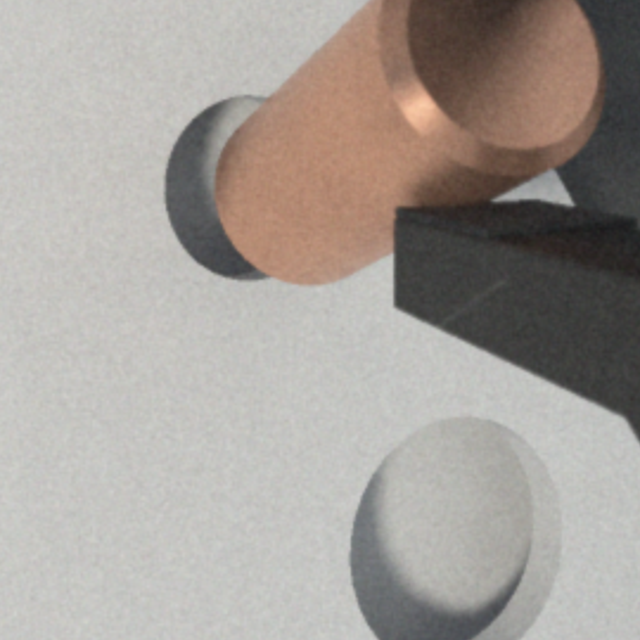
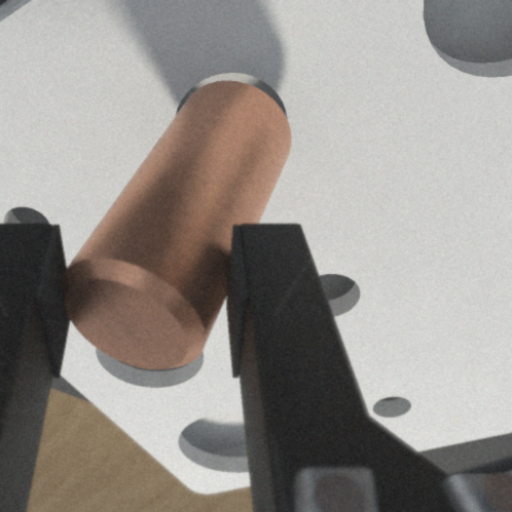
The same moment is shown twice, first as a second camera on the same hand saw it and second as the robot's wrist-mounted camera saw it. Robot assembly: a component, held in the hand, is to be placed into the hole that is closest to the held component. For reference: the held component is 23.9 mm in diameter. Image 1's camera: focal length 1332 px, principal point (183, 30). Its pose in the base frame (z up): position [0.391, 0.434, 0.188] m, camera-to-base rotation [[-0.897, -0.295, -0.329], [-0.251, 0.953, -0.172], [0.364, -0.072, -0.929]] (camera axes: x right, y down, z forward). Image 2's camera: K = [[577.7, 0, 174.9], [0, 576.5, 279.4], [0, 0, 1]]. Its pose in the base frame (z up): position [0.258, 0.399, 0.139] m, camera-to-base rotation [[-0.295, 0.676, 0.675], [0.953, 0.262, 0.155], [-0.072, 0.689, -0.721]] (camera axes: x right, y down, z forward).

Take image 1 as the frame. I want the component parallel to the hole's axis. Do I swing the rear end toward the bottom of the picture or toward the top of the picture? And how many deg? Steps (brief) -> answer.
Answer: Leading end at (296, 197)
50 mm back along its center line: (477, 66)
If it were straight, that would be at (528, 221)
The difference has a component of 149.5 px toward the top of the picture
At about 10.39 px/mm, that's 149.5 / 10.39 = 14.4 mm
Its rear end leans asin(14.4 / 50) = 17° that way, so its leading end points toward the bottom of the picture
Final answer: down, 17°

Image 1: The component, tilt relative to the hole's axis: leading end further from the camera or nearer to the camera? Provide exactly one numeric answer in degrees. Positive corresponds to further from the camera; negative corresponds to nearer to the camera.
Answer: 6
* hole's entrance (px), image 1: (250, 187)
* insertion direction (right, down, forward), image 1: [-0.36, 0.07, 0.93]
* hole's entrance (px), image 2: (230, 127)
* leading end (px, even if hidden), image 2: (237, 130)
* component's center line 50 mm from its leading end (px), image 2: (139, 301)
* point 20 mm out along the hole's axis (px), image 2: (230, 178)
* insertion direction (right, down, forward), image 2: [0.07, -0.69, 0.72]
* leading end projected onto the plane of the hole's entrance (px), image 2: (236, 113)
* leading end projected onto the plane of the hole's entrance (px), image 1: (273, 195)
